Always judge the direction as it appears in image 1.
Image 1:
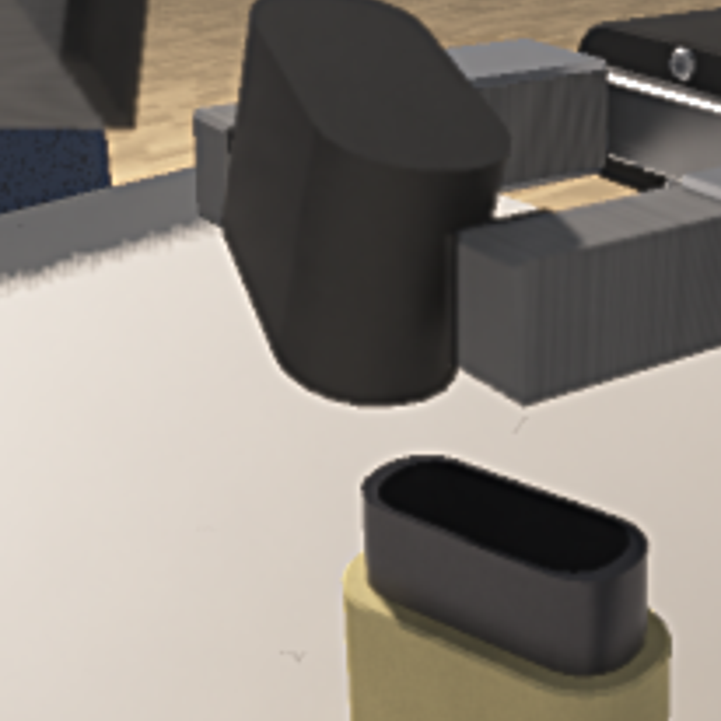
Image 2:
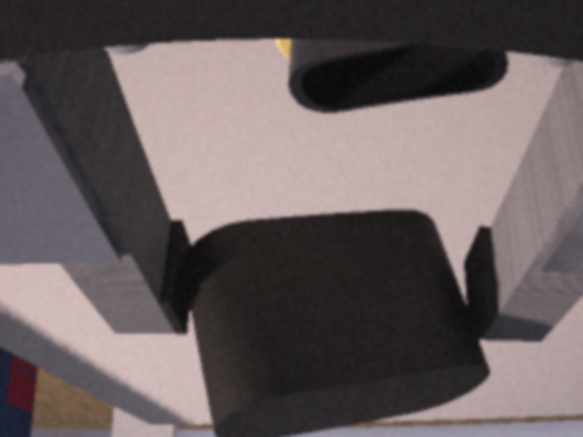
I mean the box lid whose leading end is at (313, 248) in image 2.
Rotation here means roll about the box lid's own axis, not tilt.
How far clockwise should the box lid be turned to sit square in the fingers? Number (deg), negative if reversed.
-12
